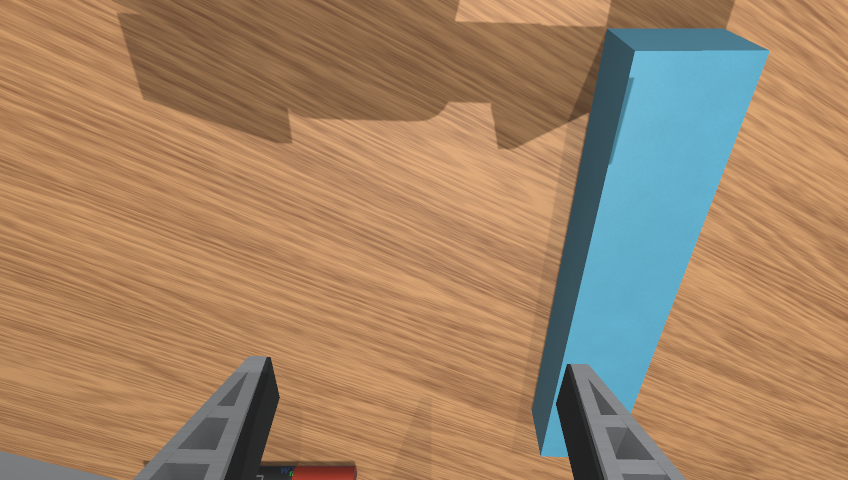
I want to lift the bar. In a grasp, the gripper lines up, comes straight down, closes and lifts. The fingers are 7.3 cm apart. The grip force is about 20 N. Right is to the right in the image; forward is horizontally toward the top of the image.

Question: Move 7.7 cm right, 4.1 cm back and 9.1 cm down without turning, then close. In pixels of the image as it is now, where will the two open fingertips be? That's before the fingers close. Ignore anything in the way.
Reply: (513, 276) and (675, 280)

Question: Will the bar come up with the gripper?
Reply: Yes.

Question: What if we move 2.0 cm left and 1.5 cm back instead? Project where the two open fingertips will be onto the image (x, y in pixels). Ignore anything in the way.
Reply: (210, 413) and (477, 419)

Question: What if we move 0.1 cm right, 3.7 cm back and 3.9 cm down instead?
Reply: (322, 358) and (523, 363)

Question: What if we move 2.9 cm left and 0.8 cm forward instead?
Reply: (154, 355) and (450, 362)

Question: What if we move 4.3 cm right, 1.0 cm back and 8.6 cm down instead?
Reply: (439, 224) and (618, 229)

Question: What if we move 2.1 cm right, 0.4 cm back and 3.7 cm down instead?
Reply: (372, 293) and (600, 299)

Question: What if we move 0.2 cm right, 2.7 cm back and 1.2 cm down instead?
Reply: (307, 403) and (544, 408)

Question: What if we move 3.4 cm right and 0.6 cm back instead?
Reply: (409, 393) and (687, 400)

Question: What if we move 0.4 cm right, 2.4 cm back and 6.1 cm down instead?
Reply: (336, 291) and (527, 295)
